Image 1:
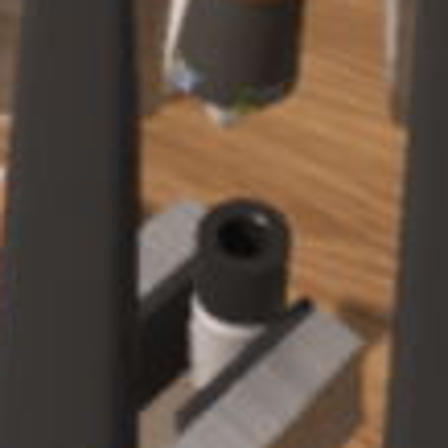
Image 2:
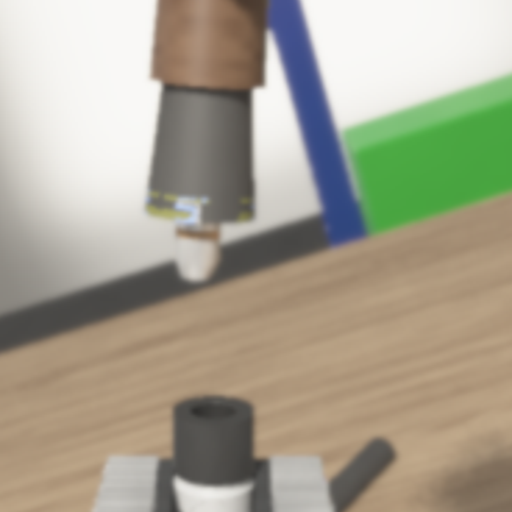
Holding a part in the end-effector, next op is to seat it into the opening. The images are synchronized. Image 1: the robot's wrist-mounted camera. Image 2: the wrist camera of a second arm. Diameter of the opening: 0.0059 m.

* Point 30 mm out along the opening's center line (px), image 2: [212, 175]
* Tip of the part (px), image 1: [226, 115]
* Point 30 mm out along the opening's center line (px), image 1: [255, 34]
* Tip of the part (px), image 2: [195, 277]
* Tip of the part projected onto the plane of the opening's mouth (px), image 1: [220, 232]
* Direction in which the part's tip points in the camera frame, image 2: [-0.07, 0.93, 0.36]
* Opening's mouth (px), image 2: [213, 409]
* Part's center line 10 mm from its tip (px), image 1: [238, 46]
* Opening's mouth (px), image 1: [243, 235]
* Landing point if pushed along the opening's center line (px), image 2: [197, 414]
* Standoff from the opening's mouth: 18.0 mm
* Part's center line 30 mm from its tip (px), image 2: [211, 14]
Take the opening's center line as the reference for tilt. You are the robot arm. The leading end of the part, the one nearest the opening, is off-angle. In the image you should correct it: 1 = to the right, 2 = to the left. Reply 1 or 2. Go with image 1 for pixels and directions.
1
